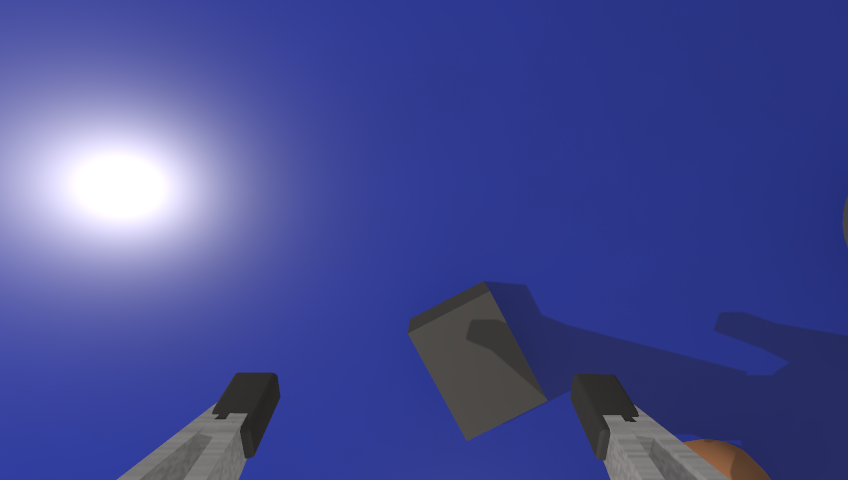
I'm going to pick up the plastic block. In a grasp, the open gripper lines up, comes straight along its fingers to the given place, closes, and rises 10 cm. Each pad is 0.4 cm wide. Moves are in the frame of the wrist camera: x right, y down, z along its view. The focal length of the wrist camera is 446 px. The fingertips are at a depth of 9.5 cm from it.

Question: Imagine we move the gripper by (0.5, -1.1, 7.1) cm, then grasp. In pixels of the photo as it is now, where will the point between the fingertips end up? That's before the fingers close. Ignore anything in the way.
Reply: (436, 294)

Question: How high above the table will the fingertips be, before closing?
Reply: 0.6 cm

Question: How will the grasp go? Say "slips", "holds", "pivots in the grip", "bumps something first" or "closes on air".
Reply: slips
